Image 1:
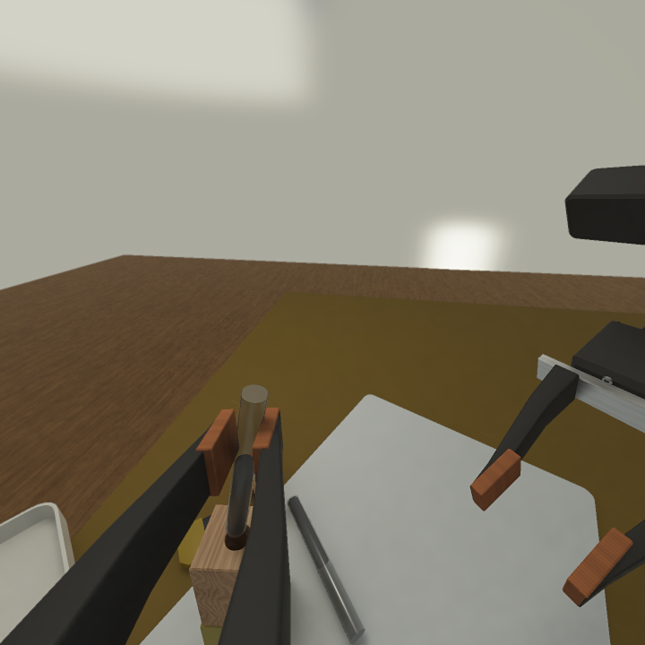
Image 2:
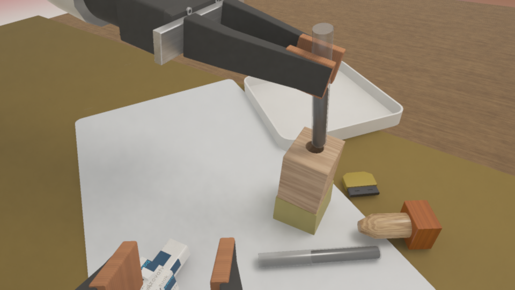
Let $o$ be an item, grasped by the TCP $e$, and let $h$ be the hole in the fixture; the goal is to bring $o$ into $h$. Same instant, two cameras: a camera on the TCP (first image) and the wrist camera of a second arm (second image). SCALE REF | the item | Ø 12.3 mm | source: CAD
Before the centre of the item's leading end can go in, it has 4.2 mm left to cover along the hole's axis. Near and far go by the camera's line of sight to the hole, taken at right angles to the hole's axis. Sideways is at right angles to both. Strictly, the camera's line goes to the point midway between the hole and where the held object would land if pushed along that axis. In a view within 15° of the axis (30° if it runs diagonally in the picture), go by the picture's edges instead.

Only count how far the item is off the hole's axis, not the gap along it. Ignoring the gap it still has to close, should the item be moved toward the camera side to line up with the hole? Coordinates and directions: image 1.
Yes
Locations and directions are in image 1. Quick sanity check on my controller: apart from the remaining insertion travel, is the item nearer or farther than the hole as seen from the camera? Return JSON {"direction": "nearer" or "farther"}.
{"direction": "farther"}
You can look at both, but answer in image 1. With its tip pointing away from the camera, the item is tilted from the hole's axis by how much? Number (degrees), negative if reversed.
10
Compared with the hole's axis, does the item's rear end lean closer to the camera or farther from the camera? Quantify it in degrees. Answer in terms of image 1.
10 degrees closer
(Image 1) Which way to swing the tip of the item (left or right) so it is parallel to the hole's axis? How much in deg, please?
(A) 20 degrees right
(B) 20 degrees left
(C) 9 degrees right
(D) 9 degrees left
C
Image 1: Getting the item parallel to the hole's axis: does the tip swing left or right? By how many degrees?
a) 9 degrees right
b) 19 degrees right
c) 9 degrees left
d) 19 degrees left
a
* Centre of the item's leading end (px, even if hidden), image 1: (235, 527)
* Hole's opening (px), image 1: (238, 536)
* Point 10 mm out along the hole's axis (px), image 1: (236, 524)
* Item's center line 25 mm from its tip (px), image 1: (239, 502)
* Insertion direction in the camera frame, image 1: [0.00, 0.94, 0.34]
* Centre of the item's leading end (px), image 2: (319, 143)
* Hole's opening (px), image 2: (314, 146)
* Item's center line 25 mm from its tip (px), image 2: (319, 122)
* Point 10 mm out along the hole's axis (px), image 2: (316, 137)
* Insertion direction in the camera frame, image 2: [-0.05, 0.74, 0.67]
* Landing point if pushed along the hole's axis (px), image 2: (318, 146)
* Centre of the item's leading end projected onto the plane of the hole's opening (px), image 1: (236, 532)
